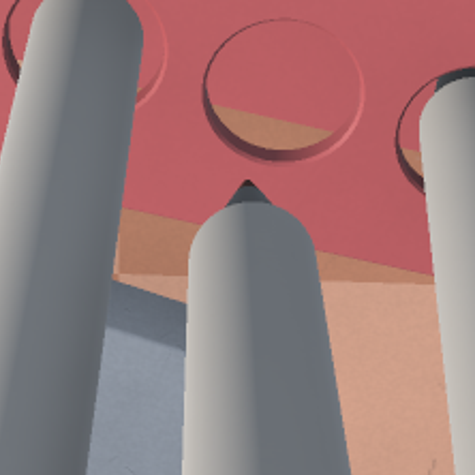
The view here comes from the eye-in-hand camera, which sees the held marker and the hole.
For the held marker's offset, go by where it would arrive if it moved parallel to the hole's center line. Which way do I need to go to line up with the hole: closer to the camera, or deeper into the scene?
Closer to the camera.
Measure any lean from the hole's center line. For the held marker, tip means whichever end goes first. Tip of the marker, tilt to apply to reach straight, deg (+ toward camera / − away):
14°
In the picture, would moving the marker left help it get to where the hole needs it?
No
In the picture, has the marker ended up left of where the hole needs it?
Yes
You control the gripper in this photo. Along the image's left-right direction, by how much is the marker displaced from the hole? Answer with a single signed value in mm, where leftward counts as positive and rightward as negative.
+4 mm
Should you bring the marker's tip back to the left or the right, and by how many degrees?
The right, 2°
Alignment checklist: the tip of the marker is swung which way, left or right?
left
